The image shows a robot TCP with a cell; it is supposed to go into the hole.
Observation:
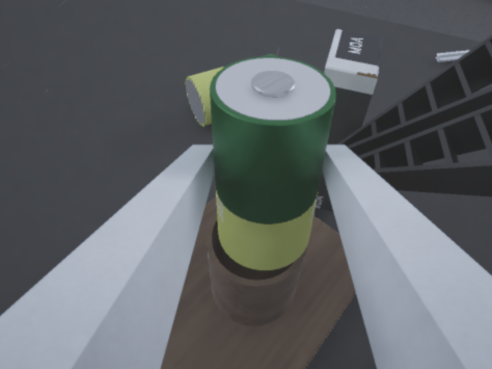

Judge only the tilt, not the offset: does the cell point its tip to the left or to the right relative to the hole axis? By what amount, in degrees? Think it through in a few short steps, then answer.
Tip at (264, 228)
50 mm back along its center line: (271, 118)
If it were straight, that would be at (273, 130)
The difference has a component of 3.4 px to the left
At about 3.64 px/mm, that's 3.4 / 3.64 = 0.9 mm
Its top leans asin(0.9 / 50) = 1° that way, so its tip points to the right
Final answer: Right, 1°
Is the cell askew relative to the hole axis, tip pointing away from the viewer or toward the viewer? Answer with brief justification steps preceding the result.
Tip at (264, 228)
50 mm back along its center line: (271, 118)
If it were straight, that would be at (273, 130)
The difference has a component of 12.1 px away from the viewer
At about 2.51 px/mm, that's 12.1 / 2.51 = 4.8 mm
Its top leans asin(4.8 / 50) = 6° that way, so its tip points toward the viewer
Final answer: Toward
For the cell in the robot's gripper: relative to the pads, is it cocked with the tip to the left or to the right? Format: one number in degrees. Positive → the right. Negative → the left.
-3
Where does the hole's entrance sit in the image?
(257, 235)
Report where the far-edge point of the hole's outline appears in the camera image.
(260, 198)
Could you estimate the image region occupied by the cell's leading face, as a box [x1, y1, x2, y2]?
[218, 194, 309, 270]
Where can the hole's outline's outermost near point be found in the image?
(253, 279)
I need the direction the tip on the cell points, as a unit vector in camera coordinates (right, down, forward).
[-0.05, 0.79, 0.62]
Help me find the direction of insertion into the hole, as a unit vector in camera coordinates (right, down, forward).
[-0.06, 0.72, 0.69]
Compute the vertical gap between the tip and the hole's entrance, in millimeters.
4.7 mm
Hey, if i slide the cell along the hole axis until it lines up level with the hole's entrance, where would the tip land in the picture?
(263, 235)
